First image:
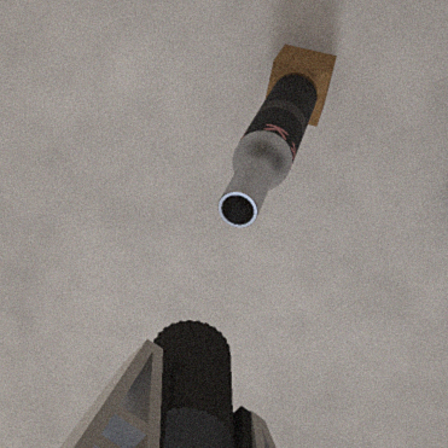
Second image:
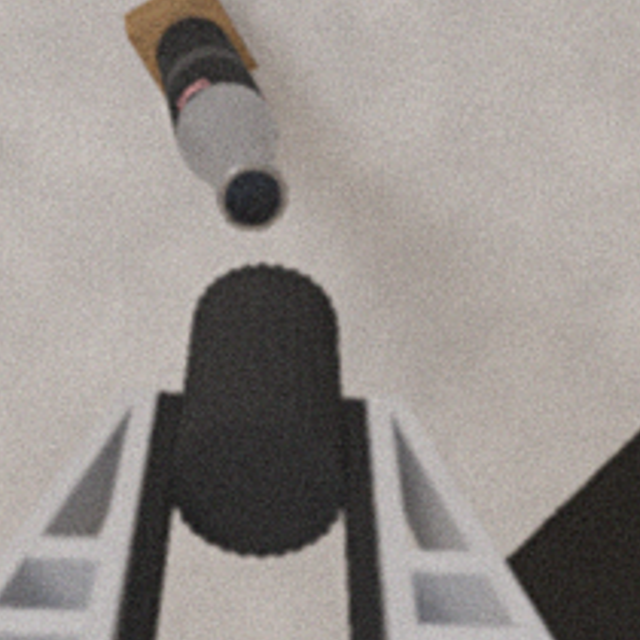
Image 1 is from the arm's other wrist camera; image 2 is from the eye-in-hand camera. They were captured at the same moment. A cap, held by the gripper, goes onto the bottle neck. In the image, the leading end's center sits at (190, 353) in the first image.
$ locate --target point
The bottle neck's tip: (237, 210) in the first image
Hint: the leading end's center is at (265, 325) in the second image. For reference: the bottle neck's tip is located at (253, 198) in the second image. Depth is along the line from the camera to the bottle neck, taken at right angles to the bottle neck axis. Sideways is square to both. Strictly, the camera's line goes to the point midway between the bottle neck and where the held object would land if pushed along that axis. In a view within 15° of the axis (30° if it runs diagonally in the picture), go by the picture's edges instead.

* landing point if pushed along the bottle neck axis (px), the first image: (245, 231)
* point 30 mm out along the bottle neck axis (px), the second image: (285, 275)

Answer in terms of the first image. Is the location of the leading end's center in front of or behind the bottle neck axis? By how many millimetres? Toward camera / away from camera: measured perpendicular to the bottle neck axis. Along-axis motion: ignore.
behind, 5.2 mm

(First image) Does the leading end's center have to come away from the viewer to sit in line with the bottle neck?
no
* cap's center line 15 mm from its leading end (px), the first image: (187, 406)
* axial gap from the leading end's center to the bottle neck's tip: 51.3 mm
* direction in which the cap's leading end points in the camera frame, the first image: [0.04, -0.35, 0.93]
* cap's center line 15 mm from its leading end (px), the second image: (261, 419)

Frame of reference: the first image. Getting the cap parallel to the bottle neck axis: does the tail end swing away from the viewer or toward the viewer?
away

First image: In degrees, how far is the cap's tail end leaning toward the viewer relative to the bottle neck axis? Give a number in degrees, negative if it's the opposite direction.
8

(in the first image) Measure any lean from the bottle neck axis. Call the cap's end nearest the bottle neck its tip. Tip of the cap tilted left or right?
Left

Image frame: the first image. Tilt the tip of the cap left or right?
Right
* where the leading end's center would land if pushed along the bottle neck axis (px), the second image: (216, 178)
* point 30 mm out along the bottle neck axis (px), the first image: (208, 269)

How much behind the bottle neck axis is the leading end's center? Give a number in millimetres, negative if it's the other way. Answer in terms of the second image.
-5.2

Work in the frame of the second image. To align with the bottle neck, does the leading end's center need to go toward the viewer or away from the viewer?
away
